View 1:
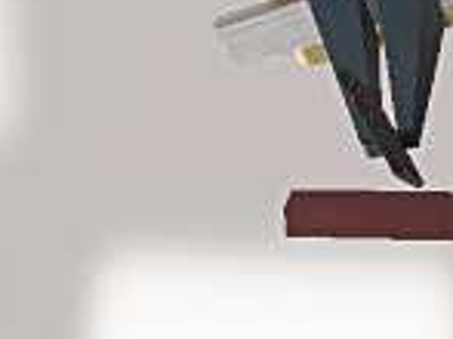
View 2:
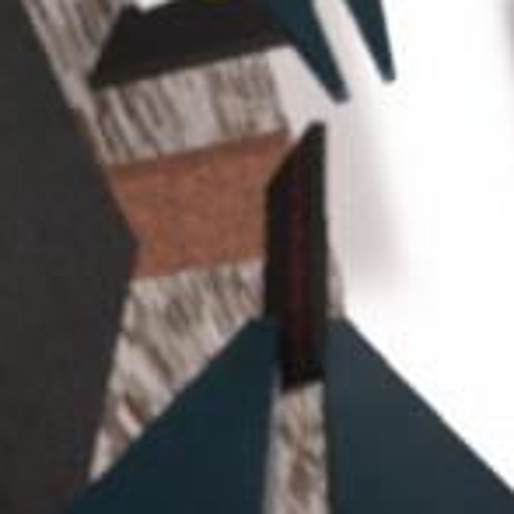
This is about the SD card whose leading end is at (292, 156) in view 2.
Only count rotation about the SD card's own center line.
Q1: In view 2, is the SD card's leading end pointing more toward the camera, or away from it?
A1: away
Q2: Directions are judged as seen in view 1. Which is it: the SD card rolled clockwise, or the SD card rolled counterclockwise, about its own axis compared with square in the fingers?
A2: counterclockwise
